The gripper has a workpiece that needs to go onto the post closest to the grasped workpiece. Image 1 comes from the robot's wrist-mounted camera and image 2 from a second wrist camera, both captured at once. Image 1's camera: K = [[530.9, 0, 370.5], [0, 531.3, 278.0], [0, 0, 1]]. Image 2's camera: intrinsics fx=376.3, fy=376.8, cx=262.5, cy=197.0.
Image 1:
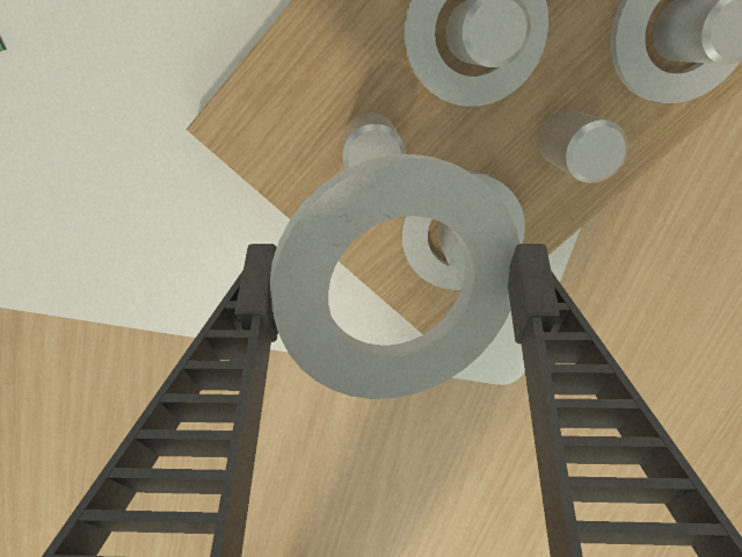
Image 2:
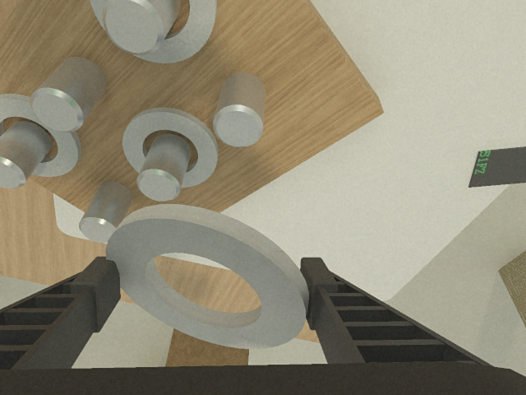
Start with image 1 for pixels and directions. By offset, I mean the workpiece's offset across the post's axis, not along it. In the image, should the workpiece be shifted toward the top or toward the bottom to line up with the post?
Toward the top

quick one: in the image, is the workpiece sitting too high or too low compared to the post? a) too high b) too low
b

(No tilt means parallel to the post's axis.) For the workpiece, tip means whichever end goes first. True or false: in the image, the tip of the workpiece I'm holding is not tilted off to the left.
False

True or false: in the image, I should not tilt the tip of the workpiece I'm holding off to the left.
True

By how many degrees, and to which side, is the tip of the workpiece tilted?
13° to the left
